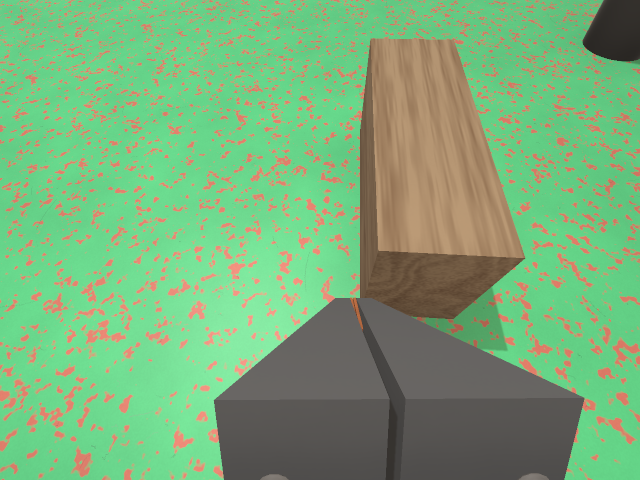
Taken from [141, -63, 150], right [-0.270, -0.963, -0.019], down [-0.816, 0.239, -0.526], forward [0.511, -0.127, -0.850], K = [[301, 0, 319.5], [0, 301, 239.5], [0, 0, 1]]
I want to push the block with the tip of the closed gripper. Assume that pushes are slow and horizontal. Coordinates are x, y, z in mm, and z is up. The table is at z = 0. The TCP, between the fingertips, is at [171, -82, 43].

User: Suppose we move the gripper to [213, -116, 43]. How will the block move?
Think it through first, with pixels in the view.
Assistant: The push goes from [352, 315] to [394, 207].
In the view, it goes mostly up.
The center of mass is at [409, 169]. Projected to the push's height, it's at [414, 154].
The push's line passes through the center of mass.
Pushing up, through the center of mass, slides it with almost no turn.
Answer: It slides along with almost no turn.

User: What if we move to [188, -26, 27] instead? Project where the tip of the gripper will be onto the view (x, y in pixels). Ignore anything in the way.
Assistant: [207, 325]

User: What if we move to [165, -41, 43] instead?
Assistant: [242, 367]

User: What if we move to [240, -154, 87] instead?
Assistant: [478, 61]

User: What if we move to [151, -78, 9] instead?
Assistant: [352, 388]

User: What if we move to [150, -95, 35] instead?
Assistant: [404, 367]

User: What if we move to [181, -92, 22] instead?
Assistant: [362, 303]
